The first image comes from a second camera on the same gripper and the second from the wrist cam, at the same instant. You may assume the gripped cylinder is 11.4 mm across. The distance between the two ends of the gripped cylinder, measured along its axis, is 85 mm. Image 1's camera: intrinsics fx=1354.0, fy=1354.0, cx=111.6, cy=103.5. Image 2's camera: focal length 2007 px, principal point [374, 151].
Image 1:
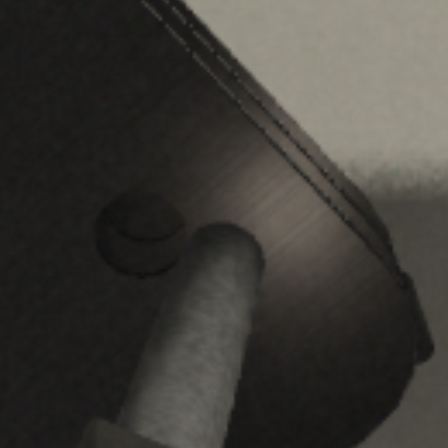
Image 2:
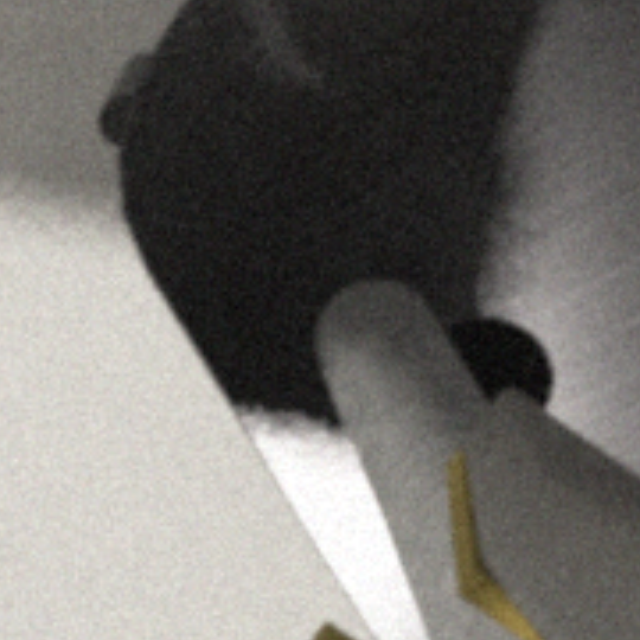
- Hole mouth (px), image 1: [140, 235]
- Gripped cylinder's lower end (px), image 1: [223, 260]
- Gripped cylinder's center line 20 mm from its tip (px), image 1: [203, 326]
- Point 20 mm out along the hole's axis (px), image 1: [129, 290]
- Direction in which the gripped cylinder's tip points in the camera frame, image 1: [0.20, -0.29, 0.93]
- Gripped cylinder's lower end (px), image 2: [376, 338]
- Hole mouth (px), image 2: [486, 381]
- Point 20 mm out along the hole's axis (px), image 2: [505, 459]
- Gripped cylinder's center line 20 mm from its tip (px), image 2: [411, 408]
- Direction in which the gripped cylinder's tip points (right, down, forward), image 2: [-0.15, -0.20, 0.97]
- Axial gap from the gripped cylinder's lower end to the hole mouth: 2.3 mm
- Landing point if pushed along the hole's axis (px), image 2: [375, 330]
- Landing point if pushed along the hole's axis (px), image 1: [223, 254]
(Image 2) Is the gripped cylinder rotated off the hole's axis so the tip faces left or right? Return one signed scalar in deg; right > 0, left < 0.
-7
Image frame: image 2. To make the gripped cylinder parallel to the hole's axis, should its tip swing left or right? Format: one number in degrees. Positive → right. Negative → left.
7
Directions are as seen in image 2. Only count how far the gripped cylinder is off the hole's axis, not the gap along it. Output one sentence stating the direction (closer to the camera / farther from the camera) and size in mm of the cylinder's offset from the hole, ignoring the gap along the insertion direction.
The cylinder is 6.8 mm closer to the camera.
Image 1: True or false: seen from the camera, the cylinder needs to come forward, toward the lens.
True
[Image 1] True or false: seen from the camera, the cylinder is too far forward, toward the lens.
False
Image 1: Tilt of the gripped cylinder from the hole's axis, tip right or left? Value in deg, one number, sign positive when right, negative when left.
6
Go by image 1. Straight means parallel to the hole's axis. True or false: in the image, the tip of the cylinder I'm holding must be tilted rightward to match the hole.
False
